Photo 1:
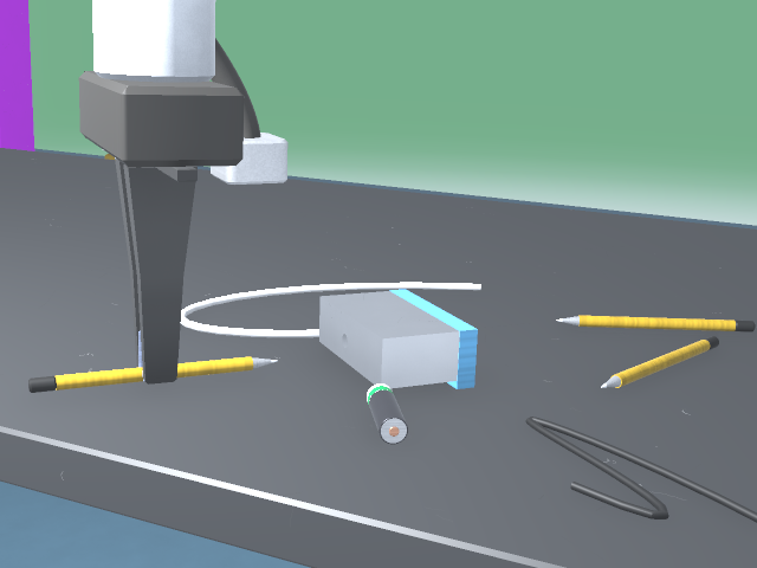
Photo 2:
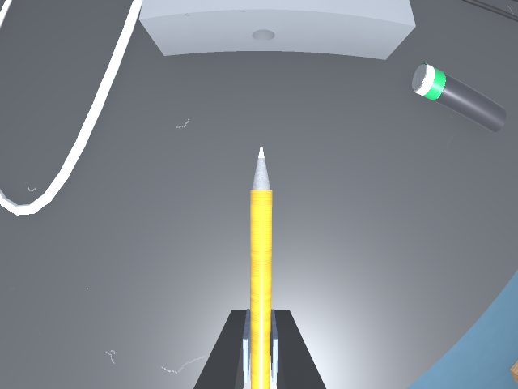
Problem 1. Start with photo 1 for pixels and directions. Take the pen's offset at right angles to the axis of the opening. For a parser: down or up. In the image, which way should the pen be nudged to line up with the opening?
up
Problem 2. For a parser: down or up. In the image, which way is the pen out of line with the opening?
down
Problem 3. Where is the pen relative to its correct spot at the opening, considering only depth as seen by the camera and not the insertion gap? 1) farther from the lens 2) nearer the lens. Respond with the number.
1
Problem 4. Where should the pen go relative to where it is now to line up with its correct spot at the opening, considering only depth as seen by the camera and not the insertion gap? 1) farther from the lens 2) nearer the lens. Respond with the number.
2
